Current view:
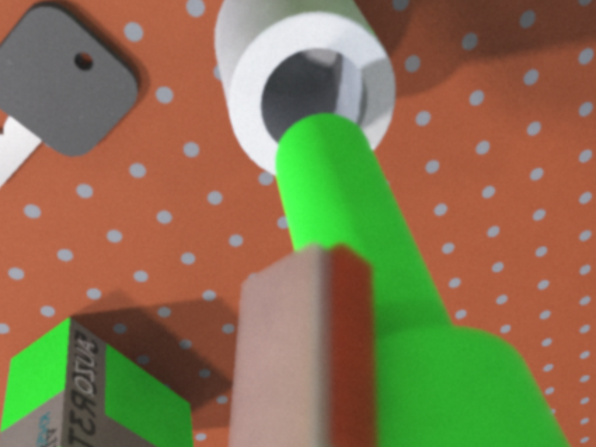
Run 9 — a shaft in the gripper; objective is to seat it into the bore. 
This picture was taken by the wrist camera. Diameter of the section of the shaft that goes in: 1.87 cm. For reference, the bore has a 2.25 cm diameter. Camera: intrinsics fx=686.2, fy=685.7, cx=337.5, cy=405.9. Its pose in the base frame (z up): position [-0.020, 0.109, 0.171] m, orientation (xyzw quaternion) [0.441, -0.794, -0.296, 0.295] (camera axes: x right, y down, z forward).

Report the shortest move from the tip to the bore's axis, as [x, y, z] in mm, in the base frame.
[1.6, -2.8, 0.0]
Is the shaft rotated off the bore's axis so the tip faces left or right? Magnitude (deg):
right, 1°
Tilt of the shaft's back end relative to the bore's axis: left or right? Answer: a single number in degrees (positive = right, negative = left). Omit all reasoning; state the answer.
-1
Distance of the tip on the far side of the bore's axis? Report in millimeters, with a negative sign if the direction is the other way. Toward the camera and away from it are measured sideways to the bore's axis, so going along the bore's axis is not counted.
1.9
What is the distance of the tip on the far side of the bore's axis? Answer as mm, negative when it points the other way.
1.9
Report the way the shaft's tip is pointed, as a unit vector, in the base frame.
[-0.02, -0.01, -1.00]
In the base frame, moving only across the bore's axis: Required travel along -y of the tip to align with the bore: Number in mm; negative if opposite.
2.8
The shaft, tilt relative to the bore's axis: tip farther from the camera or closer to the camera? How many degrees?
farther, 1°
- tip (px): (323, 161)
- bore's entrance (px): (314, 105)
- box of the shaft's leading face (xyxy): [274, 113, 370, 205]
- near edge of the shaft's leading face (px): (305, 118)
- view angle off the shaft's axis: 30°
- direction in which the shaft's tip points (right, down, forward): [-0.19, -0.73, 0.66]
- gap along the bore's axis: 18.0 mm
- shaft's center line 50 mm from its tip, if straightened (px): (390, 335)
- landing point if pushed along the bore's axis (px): (306, 118)
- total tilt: 1°
